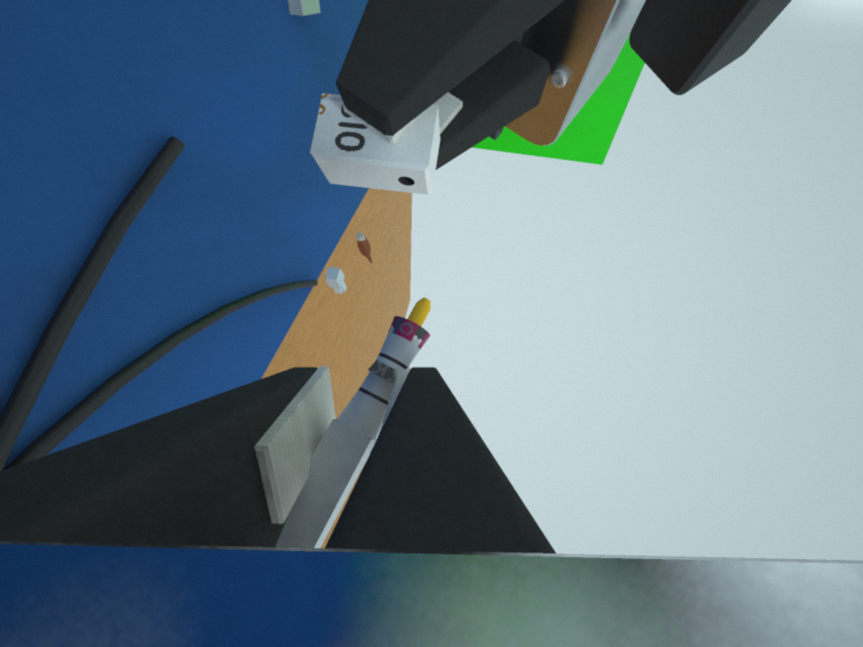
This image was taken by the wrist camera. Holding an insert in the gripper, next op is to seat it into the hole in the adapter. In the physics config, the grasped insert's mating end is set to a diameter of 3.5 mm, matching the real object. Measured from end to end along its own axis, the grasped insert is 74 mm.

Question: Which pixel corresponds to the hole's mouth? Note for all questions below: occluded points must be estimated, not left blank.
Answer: (406, 181)
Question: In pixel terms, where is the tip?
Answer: (426, 299)
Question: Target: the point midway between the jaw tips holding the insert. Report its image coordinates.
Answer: (367, 395)
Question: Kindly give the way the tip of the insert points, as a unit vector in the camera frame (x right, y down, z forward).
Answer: [0.45, -0.86, 0.26]
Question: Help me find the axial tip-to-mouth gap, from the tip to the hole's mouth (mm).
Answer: 28.6 mm
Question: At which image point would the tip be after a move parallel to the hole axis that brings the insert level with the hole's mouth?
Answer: (444, 181)
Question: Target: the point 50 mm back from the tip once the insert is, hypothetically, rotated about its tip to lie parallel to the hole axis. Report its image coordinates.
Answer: (391, 537)
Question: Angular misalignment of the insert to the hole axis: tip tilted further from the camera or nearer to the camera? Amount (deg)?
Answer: Further, 6°
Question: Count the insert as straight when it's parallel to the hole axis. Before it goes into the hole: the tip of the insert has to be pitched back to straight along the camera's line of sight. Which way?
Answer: Toward the lens
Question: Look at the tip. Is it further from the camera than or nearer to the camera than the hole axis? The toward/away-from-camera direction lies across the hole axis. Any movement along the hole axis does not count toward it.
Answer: Nearer
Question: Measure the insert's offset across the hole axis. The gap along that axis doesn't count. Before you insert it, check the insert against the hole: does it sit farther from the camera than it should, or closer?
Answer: Closer
